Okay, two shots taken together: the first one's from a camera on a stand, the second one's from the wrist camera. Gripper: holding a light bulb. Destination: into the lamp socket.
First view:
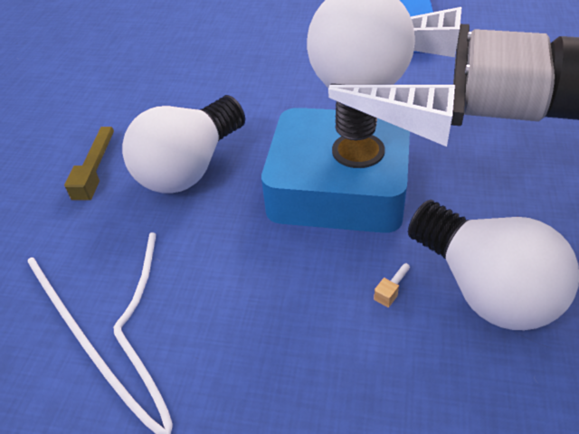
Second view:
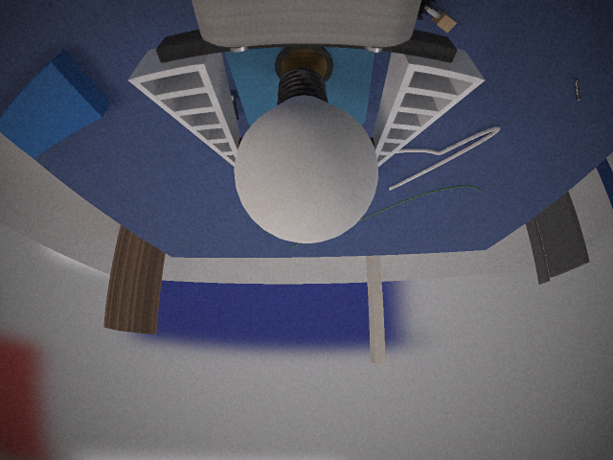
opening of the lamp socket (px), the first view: [358, 148]
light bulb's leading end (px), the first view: [355, 127]
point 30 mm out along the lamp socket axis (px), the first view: [359, 109]
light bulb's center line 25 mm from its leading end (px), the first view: [357, 95]
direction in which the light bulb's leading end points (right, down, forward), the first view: [0.05, 0.66, 0.75]
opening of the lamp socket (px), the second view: [304, 67]
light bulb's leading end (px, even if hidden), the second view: [301, 85]
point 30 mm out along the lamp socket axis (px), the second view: [303, 99]
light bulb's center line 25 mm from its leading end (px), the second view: [303, 114]
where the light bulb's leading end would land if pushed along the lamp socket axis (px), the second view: [301, 70]
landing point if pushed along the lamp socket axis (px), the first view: [355, 146]

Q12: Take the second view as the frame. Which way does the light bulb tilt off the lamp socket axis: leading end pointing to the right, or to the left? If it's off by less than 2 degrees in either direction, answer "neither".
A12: left

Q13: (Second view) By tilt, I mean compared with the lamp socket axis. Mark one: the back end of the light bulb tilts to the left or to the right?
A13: right

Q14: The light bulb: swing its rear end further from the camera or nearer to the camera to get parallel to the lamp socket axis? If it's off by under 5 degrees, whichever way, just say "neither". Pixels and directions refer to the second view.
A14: neither

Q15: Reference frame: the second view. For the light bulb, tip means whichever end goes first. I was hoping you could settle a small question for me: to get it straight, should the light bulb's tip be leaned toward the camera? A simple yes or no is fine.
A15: Yes

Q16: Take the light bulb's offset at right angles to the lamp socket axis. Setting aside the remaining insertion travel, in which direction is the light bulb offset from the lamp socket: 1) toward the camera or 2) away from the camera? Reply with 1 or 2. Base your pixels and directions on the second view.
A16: 2

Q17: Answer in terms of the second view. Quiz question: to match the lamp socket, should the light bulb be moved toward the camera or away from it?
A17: Toward it
